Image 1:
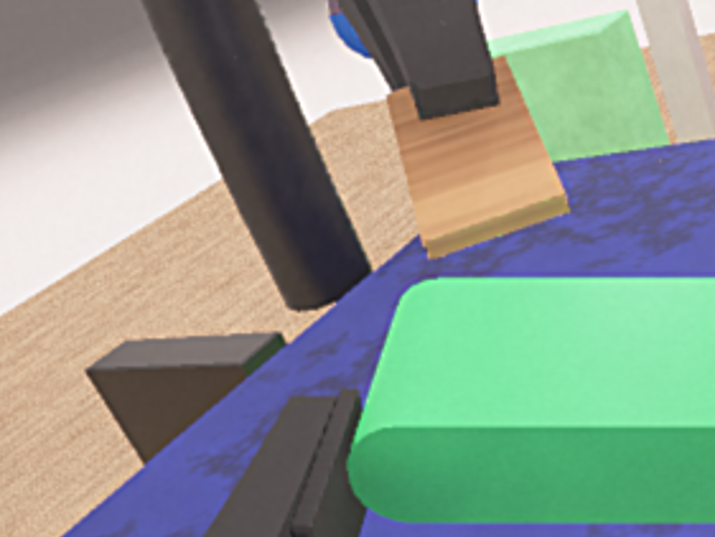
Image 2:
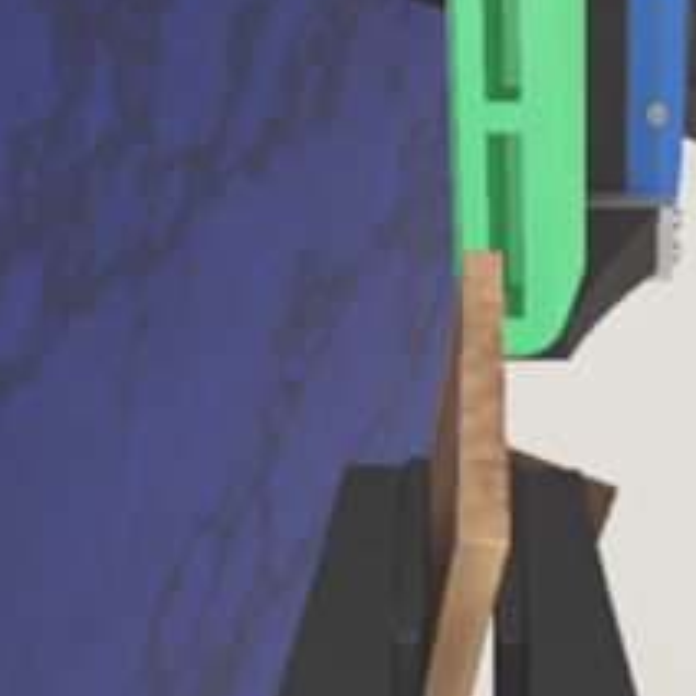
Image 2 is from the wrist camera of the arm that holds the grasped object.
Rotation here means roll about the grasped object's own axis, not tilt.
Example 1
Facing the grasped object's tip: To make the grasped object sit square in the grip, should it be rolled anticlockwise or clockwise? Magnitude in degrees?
8° clockwise
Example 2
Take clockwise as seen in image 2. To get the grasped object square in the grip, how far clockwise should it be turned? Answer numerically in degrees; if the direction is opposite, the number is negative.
-8
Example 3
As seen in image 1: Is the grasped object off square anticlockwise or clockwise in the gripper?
anticlockwise
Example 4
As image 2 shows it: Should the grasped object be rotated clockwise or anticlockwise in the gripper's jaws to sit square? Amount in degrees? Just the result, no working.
8° anticlockwise
